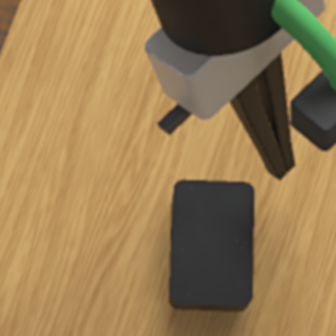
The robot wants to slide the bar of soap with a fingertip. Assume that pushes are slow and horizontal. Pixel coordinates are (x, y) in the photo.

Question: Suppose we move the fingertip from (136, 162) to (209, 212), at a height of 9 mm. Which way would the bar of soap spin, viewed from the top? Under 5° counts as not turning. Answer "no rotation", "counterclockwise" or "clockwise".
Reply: clockwise

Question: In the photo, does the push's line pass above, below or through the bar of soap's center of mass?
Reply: Above it

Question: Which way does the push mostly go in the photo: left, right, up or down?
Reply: right
